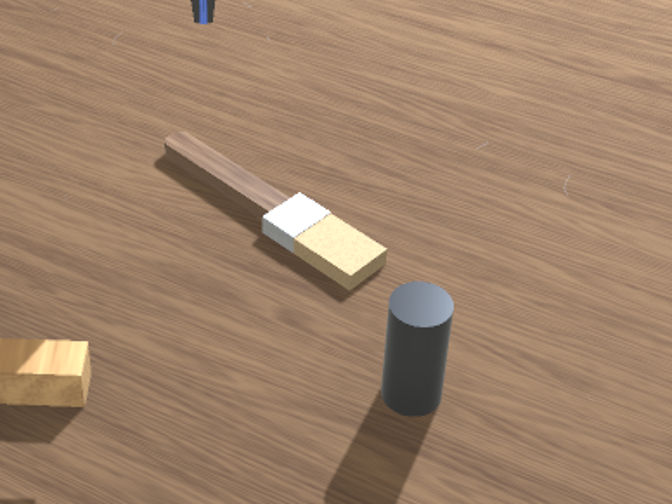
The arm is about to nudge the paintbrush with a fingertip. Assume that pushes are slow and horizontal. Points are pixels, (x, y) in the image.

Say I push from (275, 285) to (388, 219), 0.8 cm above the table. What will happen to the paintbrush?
It slides, and turns counterclockwise by about 35° (seen from above).
